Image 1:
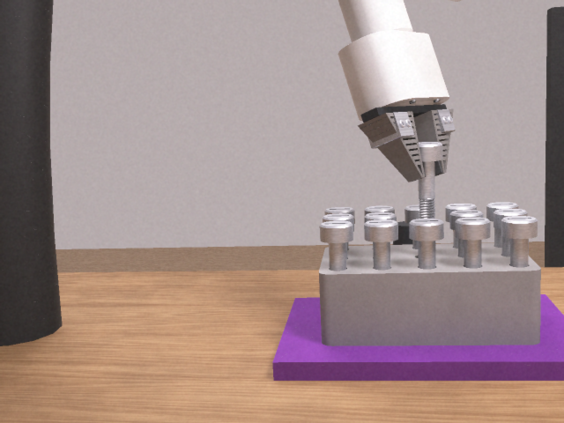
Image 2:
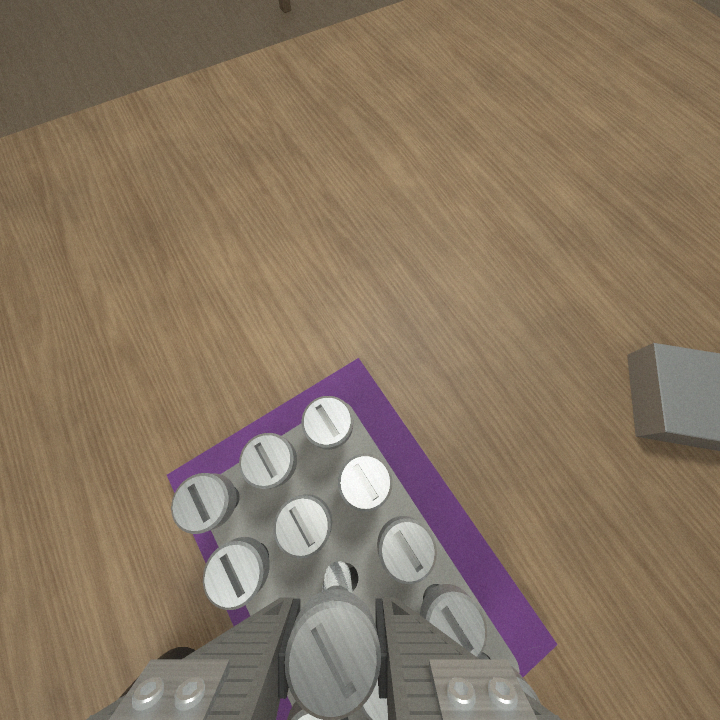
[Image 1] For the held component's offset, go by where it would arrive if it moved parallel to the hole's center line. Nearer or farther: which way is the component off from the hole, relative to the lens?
Farther

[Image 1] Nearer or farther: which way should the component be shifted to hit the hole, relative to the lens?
Nearer

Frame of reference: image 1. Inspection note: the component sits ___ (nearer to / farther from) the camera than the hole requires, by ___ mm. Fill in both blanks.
Farther from, 1.9 mm

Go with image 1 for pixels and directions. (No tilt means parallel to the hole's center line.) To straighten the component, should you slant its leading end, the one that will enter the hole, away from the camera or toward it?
toward

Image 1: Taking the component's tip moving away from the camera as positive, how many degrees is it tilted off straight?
2°

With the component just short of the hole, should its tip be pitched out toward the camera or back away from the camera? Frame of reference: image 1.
Out toward the camera

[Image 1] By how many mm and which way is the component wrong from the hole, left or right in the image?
2.9 mm right

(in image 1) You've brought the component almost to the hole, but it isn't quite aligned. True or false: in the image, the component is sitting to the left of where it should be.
False
